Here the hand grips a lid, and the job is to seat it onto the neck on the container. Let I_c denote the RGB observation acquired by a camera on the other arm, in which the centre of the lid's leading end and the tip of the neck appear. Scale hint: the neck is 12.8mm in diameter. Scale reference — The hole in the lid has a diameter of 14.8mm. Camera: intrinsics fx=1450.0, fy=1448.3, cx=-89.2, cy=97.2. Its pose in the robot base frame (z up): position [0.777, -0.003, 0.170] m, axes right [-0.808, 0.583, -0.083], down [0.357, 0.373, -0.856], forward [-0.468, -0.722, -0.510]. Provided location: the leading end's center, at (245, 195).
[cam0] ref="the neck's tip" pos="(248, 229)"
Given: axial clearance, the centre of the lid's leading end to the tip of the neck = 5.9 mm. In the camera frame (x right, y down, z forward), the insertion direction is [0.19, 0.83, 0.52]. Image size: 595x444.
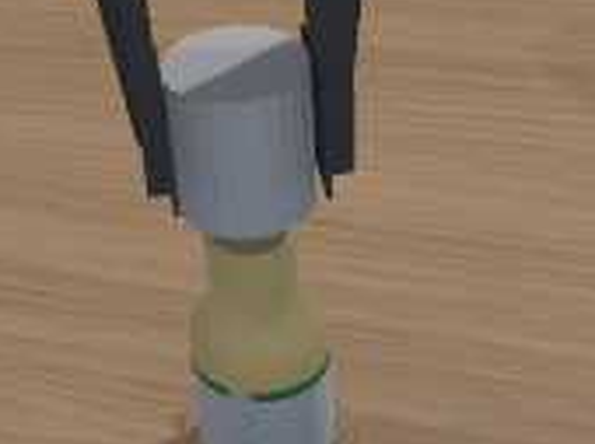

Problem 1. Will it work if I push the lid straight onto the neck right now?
Yes. It's lined up and straight, so push it straight on.

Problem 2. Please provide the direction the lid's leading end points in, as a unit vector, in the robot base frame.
[-0.11, 0.05, -0.99]

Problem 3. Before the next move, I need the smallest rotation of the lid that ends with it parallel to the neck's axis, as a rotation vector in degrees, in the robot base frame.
[0, 0, 0]
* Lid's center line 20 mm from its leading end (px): (234, 76)
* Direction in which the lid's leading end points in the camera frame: [0.19, 0.83, 0.52]
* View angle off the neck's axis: 51 degrees
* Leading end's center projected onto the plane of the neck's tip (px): (248, 228)
